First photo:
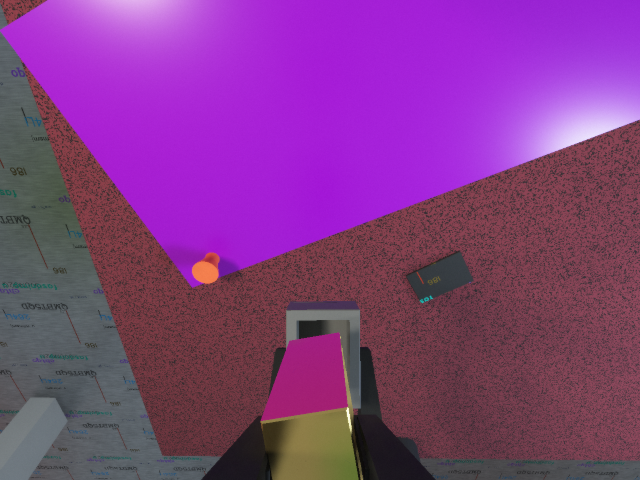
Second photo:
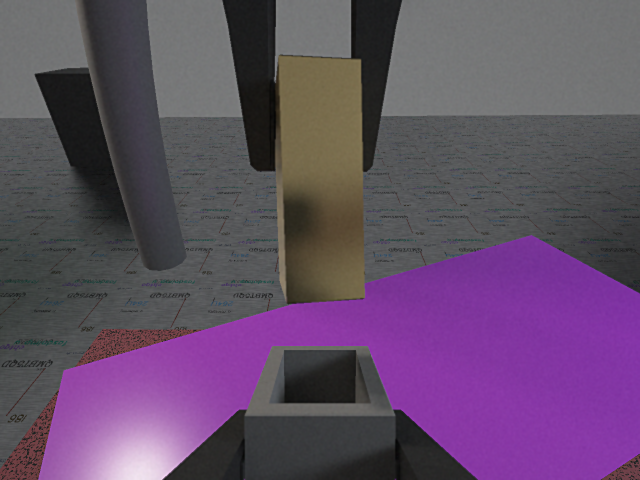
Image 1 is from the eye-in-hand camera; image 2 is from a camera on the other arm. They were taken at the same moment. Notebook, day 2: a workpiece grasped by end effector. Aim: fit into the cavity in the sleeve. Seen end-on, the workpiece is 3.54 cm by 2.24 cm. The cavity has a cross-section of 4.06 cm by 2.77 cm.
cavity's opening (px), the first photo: (323, 359)
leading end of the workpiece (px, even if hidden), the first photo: (321, 375)
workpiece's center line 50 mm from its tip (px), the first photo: (318, 443)
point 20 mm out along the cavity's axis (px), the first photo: (323, 373)
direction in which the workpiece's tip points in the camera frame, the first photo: [0.02, -0.02, 1.00]
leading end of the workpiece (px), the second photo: (316, 289)
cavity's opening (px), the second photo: (319, 372)
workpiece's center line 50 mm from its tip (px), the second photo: (312, 135)
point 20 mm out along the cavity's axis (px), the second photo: (319, 311)
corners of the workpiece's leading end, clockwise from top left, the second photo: (281, 282), (337, 278), (362, 299), (288, 304)
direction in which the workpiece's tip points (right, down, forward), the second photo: [0.03, 1.00, 0.07]
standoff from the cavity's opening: 27 mm
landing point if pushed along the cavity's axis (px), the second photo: (316, 369)
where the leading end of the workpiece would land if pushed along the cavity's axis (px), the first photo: (321, 355)
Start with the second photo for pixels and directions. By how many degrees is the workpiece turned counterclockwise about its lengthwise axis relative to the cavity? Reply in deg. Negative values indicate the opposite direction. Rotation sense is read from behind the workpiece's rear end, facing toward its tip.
10
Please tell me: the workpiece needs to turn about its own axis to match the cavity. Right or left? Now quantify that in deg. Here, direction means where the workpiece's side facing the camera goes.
left, 10°
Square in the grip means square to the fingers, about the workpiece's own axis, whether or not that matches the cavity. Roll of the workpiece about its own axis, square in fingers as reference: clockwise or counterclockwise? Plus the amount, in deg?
counterclockwise, 10°
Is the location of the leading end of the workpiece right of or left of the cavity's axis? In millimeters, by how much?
left, 1 mm
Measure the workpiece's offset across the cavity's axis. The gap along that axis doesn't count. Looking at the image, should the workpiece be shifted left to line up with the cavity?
No
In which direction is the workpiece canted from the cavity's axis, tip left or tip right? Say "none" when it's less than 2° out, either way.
none
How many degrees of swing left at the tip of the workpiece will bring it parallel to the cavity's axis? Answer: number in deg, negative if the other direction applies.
1
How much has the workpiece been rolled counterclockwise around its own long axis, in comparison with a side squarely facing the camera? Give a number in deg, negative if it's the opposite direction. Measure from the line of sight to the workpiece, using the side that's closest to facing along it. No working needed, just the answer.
9
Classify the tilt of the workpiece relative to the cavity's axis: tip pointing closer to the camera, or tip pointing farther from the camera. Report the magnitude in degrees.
farther, 1°
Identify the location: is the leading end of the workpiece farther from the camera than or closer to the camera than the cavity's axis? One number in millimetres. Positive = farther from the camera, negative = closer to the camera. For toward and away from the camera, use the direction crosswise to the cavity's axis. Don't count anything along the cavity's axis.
2
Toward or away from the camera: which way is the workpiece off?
Away from the camera
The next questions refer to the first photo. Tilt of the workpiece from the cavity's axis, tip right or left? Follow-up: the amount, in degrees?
right, 1°
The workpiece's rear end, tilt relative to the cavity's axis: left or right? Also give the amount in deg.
left, 1°
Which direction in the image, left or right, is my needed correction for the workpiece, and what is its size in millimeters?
Right, 1 mm
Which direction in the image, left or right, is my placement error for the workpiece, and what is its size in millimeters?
Left, 1 mm
